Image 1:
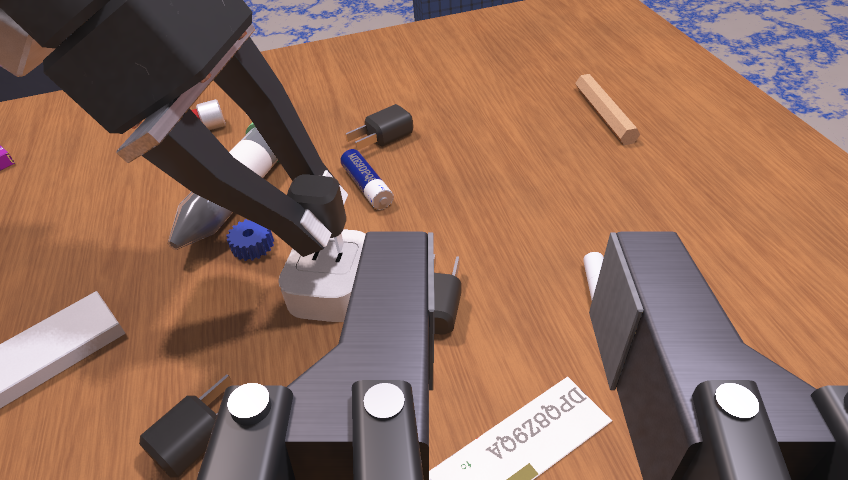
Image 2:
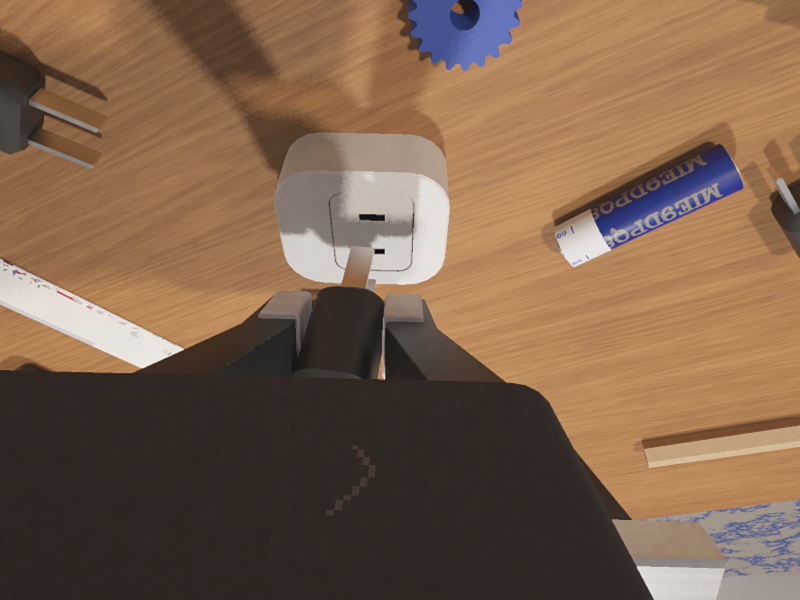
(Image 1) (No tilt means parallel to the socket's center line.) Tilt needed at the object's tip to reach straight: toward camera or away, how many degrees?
Toward, 7°
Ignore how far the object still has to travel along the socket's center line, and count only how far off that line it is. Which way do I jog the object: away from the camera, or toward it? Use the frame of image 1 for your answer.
away
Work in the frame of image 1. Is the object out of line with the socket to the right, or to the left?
right
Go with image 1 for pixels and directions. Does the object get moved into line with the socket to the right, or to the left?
left
